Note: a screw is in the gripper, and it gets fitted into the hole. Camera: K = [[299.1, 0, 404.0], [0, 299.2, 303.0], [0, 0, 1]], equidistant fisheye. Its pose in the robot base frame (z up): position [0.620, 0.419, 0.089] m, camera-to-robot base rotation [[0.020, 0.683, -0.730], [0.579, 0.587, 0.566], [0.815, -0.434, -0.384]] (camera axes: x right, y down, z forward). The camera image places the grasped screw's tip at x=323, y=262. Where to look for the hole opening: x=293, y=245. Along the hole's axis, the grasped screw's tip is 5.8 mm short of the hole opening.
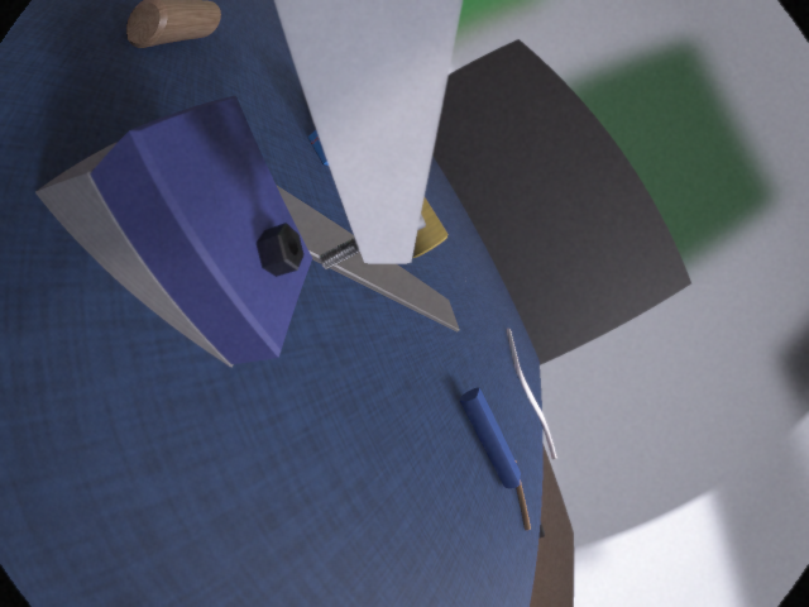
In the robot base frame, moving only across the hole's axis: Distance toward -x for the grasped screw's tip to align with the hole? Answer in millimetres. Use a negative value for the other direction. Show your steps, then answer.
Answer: Move toward the bottom of the picture ≈ -4.5 mm, along [0.47, 0.82, -0.31]
Move away from the viewer ≈ 1.6 mm, along [-0.88, 0.44, -0.17]
x: -4.5 × 0.47 + 1.6 × -0.88 = -3.5 mm
Answer: 3.5
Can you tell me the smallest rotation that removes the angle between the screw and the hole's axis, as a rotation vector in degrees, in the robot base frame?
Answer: [-9, 8, -3]
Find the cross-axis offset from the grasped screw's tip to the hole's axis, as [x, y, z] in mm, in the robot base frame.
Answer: [-3.5, -3.1, 1.2]
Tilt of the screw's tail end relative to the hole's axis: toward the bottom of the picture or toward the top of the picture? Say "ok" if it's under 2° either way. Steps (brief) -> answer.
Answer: Tip at x=323, y=262
10 mm back along its center line: x=371, y=237
If it were straight, that would be at x=375, y=249
The difference has a component of 12.1 px toward the top of the picture
At about 5.74 px/mm, that's 12.1 / 5.74 = 2.1 mm
Its tail end leans asin(2.1 / 10) = 12° that way, so its tip points toward the bottom of the picture
Answer: up
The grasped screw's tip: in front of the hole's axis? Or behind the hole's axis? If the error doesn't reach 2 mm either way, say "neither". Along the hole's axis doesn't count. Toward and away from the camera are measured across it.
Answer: neither
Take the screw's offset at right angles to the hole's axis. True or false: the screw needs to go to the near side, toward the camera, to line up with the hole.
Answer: False
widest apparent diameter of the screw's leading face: 16 px
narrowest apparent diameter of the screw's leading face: 5 px
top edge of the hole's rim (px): x=290, y=236
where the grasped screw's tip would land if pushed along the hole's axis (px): x=295, y=269
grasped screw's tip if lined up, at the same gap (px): x=319, y=237
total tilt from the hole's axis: 13°
